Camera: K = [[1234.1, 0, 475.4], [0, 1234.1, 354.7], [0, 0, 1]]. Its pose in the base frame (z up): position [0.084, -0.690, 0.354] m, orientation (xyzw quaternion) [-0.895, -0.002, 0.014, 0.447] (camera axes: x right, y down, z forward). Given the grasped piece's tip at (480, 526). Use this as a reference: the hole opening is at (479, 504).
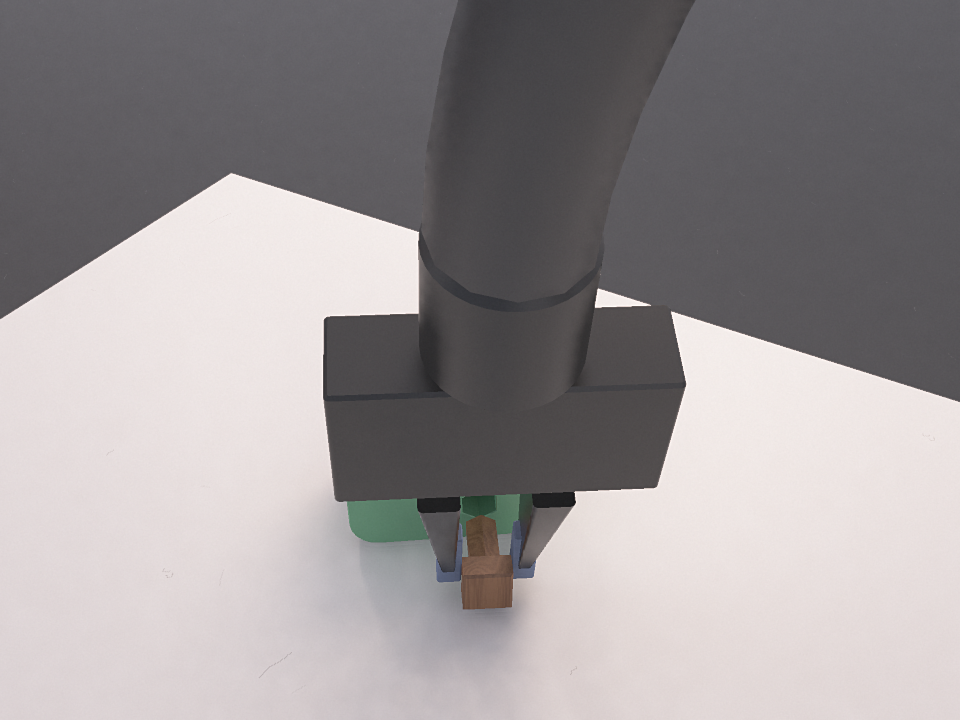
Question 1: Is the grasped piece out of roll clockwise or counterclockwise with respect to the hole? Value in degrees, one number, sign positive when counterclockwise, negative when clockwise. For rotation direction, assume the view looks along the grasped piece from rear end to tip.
-2
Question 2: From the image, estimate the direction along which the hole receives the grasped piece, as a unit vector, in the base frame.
[-0.09, 1.00, 0.00]
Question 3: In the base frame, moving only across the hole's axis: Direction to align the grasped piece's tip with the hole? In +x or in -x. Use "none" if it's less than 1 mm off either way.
none
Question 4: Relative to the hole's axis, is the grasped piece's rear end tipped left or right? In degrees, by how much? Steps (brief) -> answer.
Tip at (480, 526)
30 mm back along its center line: (487, 584)
If it were straight, that would be at (487, 584)
The difference has a component of 0.0 px left
At about 2.71 px/mm, that's 0.0 / 2.71 = 0.0 mm
Its rear end leans asin(0.0 / 30) = 0° that way
=> 0 deg
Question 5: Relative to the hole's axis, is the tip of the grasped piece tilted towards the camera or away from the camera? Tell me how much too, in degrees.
0 deg
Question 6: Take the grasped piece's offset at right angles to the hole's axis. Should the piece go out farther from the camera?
No
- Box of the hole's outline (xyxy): [462, 491, 496, 518]
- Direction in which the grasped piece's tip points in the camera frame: [-0.07, -0.60, 0.80]
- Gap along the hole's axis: 6.3 mm
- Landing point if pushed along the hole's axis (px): (479, 515)
